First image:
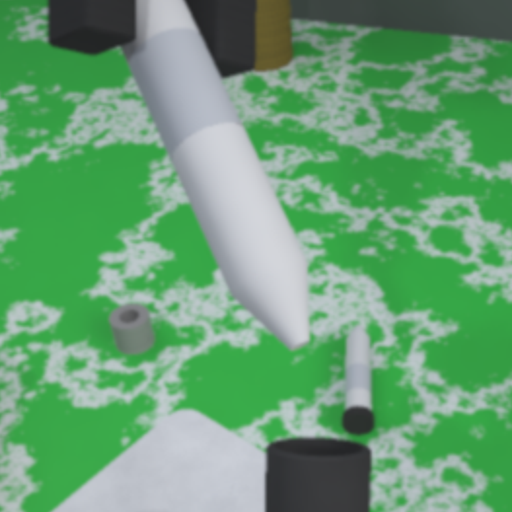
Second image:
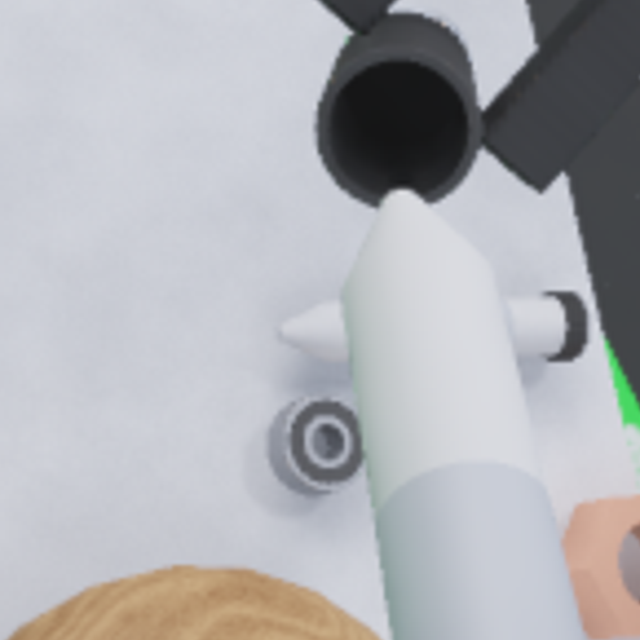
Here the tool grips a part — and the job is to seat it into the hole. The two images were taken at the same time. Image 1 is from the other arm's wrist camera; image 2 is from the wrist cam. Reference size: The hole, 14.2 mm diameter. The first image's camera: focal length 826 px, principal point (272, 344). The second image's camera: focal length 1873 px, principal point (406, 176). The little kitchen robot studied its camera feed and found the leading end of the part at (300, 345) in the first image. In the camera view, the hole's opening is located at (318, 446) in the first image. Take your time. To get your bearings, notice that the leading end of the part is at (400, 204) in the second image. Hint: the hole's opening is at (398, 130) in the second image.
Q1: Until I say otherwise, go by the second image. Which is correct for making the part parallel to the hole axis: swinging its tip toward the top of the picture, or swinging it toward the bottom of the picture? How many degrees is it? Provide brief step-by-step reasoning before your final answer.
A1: Tip at (400, 204)
30 mm back along its center line: (448, 444)
If it were straight, that would be at (394, 282)
The difference has a component of 176.0 px toward the bottom of the picture
At about 12.31 px/mm, that's 176.0 / 12.31 = 14.3 mm
Its back end leans asin(14.3 / 30) = 28° that way, so its tip points toward the top of the picture
Answer: Down, 28 degrees
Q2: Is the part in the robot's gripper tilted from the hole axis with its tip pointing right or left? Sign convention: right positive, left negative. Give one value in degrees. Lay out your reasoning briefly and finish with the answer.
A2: Tip at (400, 204)
30 mm back along its center line: (448, 444)
If it were straight, that would be at (394, 282)
The difference has a component of 53.9 px right
At about 12.77 px/mm, that's 53.9 / 12.77 = 4.2 mm
Its back end leans asin(4.2 / 30) = 8° that way, so its tip points left
Answer: -8
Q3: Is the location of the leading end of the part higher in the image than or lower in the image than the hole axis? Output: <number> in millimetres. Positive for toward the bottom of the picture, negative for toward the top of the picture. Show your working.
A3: Tip at (400, 204), hole at (398, 130)
Gap along the axis ≈ 15.9 mm
Pushed straight in, it lands at (402, 173)
Its miss has a component of 43.1 px toward the bottom of the picture
Scale that way ≈ 9.81 px/mm
Offset = 43.1 / 9.81 = 4.4 mm
Answer: 4.4
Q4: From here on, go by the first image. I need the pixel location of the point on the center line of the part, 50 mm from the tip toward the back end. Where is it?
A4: (181, 88)
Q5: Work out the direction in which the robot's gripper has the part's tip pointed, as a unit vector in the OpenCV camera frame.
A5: [0.40, 0.89, -0.19]
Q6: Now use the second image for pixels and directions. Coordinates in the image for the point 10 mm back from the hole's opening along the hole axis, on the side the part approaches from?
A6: (396, 146)
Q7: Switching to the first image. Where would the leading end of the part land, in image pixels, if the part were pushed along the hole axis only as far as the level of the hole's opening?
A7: (297, 442)
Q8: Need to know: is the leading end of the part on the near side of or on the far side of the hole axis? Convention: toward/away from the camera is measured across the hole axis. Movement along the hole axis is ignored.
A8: Far side
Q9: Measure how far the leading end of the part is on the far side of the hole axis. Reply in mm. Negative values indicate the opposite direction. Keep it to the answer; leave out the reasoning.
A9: 2.8
